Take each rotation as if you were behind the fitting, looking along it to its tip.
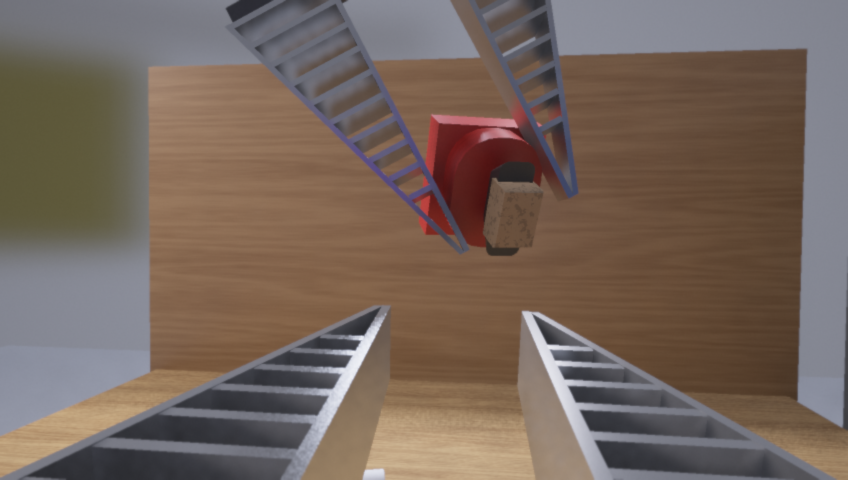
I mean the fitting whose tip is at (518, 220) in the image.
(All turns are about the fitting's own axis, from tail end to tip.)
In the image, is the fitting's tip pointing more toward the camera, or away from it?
Toward
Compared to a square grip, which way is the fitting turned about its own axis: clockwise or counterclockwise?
Counterclockwise
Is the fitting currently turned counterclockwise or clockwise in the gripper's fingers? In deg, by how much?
32° counterclockwise
